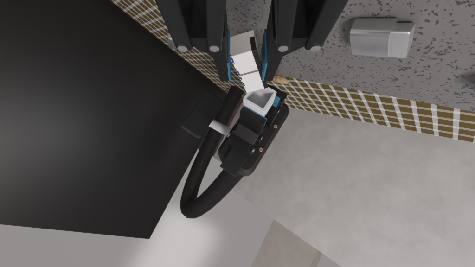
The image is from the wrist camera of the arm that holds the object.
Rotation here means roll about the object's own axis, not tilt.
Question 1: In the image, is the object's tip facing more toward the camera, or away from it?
Away
